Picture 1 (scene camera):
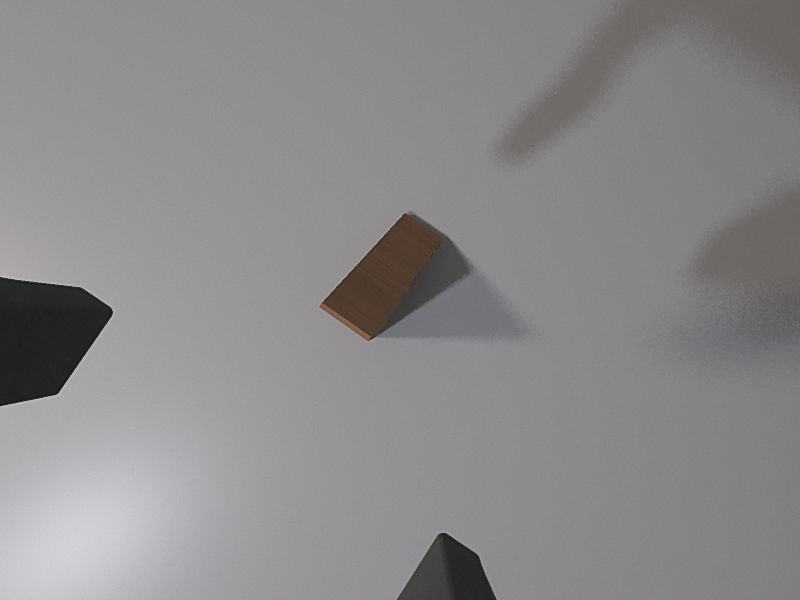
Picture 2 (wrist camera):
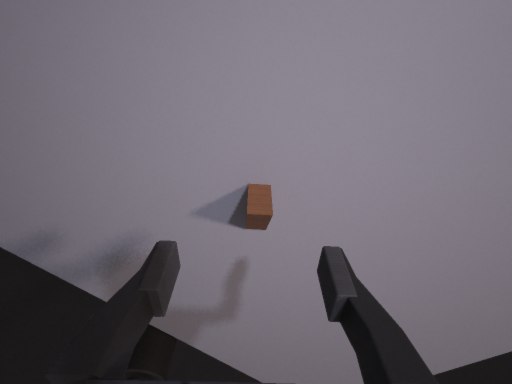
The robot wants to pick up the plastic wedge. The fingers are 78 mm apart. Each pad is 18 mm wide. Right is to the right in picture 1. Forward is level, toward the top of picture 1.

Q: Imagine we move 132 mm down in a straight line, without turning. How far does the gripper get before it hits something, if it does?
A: About 125 mm
